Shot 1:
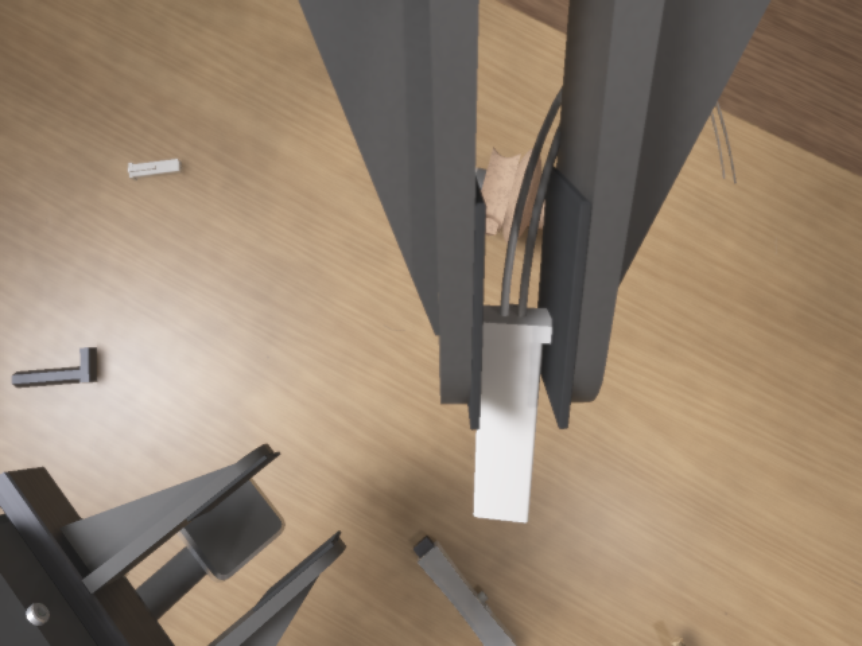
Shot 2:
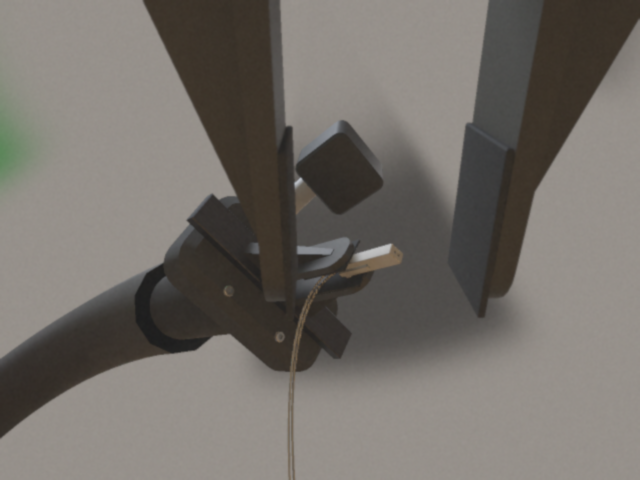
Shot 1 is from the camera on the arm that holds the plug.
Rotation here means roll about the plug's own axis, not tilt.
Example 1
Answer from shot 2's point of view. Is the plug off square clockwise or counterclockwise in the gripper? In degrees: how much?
10° counterclockwise

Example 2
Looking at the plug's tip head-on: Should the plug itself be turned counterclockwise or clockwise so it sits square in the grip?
clockwise

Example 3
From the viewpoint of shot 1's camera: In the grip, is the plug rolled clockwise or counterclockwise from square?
clockwise

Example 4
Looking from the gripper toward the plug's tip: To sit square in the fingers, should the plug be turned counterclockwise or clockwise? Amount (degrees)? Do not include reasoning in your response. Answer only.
10° counterclockwise
